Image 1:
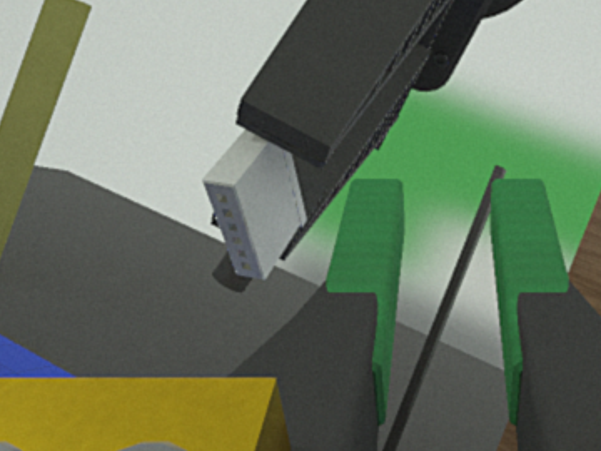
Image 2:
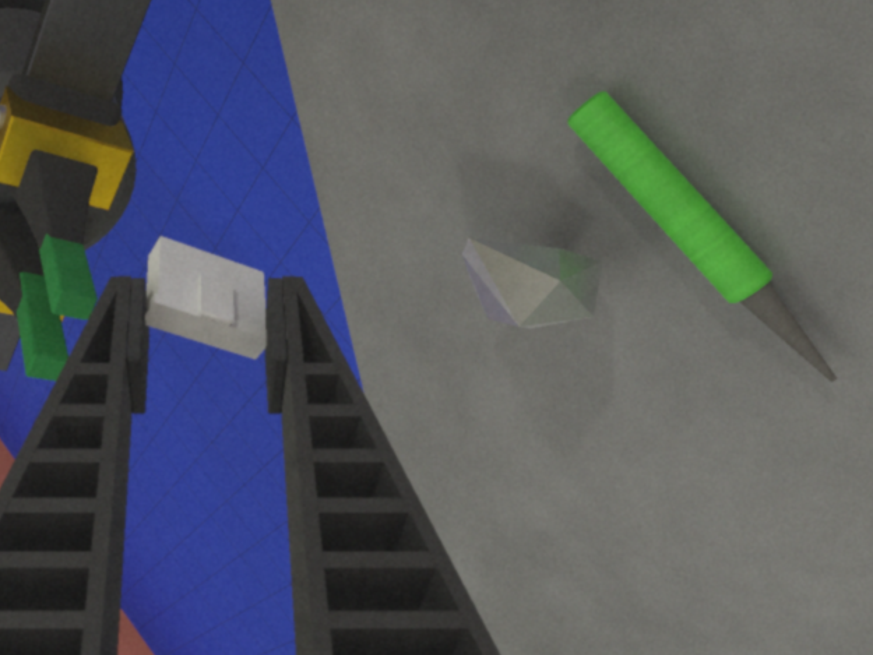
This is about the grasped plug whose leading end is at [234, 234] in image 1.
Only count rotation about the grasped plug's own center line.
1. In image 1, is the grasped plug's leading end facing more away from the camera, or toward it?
toward

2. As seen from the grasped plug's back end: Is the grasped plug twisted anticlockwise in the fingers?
no

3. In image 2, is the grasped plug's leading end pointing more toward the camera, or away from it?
away
